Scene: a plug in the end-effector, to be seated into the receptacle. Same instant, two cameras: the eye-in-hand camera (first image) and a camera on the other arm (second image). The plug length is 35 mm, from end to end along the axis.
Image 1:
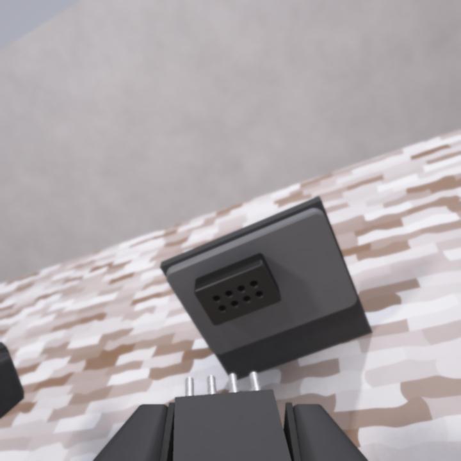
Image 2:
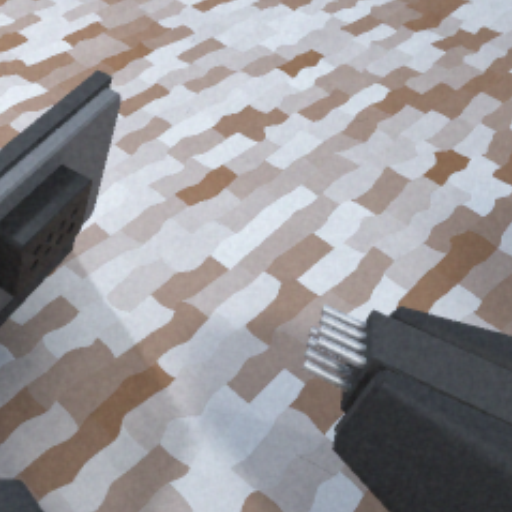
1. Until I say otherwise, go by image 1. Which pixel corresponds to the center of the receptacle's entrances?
x=237, y=296
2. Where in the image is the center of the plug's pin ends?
x=221, y=385
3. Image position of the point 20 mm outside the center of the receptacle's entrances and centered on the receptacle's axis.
x=240, y=332
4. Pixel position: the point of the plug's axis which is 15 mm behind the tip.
x=227, y=440
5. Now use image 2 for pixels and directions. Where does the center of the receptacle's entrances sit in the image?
x=54, y=238
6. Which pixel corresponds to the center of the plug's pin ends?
x=313, y=335
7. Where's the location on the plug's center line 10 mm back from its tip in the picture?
x=372, y=363
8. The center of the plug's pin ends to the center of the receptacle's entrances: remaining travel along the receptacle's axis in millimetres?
54.4 mm
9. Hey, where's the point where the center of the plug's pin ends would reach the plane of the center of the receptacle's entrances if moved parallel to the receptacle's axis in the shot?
x=63, y=194
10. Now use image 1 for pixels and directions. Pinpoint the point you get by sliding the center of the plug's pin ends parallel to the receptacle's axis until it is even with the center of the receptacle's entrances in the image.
x=221, y=266
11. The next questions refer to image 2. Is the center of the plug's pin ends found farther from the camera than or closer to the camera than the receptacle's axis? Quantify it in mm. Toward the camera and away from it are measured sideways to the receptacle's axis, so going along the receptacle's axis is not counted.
Closer, 11.0 mm
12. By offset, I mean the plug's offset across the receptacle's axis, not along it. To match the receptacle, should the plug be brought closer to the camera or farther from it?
Farther
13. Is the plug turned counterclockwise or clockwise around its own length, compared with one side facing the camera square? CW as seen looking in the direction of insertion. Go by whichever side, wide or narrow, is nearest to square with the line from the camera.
Counterclockwise
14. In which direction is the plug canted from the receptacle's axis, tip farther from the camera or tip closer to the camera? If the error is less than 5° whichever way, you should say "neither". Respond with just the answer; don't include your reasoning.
neither
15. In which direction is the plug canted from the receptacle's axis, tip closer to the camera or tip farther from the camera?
Closer
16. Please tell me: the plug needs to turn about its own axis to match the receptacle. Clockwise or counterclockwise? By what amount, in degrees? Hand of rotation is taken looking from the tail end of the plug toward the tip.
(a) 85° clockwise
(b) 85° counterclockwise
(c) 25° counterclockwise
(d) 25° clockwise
c
